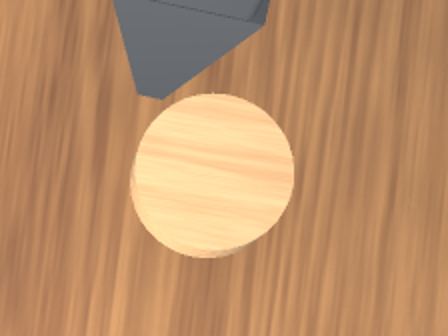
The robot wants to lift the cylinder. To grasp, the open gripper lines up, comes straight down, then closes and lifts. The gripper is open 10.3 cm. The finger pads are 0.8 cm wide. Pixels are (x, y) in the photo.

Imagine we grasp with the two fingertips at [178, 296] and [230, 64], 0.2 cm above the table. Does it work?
Yes
